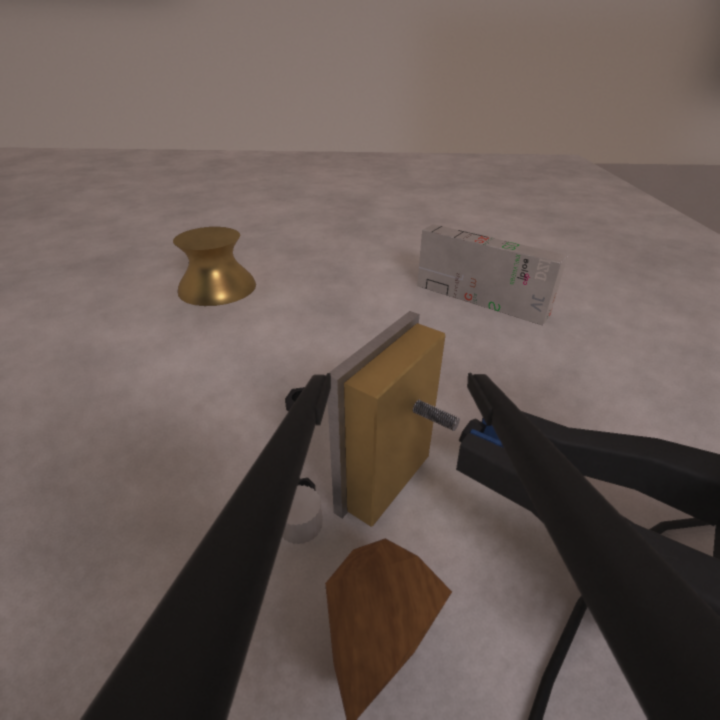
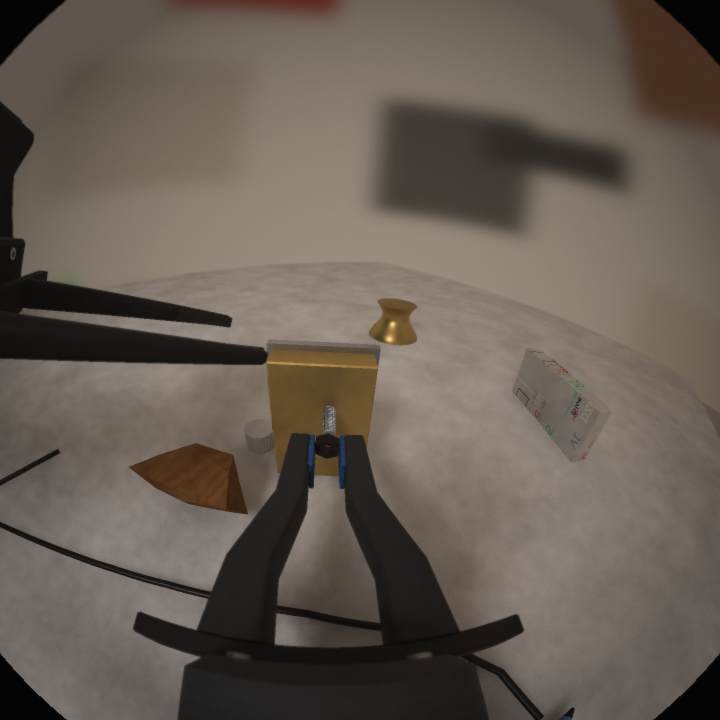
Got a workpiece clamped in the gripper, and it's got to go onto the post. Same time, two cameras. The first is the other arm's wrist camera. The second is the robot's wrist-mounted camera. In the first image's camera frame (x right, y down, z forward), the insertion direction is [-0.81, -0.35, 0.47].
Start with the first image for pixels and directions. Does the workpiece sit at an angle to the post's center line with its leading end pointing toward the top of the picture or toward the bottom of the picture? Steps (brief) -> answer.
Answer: Leading end at [466, 429]
10 mm back along its center line: [489, 444]
If it were straight, that would be at [491, 440]
The difference has a component of 4.6 px toward the bottom of the picture
At about 2.71 px/mm, that's 4.6 / 2.71 = 1.7 mm
Its tail end leans asin(1.7 / 10) = 10° that way, so its leading end points toward the top of the picture
So: Up
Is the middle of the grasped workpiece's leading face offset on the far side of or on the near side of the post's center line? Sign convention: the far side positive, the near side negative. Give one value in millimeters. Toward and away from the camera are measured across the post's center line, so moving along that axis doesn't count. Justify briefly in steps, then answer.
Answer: The first image: leading end at [466, 429], post at [456, 424]
The second image: leading end at [328, 441], post at [329, 435]
Let g be the gap along the axis, d the offset away from the first image's camera, and s the offset downward in the first image
s ≈ 0.0 mm
In the first image it looks 4.1 mm out along the axis: 0.97 g + 0.24 d = 4.1
In the second image it looks -0.5 mm across the axis (right is positive): 0.7 d - 0.72 s = -0.5
Solving: g = 4.4 mm, d = -0.7 mm
So: -0.7
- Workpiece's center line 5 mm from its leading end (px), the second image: [326, 450]
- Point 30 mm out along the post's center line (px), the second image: [329, 490]
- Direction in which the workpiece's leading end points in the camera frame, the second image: [0.04, -0.55, 0.83]
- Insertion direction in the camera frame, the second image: [-0.08, -0.44, 0.89]
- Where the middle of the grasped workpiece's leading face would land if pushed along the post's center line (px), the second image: [328, 434]
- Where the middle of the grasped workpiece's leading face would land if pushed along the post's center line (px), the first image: [456, 424]
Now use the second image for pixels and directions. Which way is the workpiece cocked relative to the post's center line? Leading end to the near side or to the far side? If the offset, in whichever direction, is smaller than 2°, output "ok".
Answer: Near side
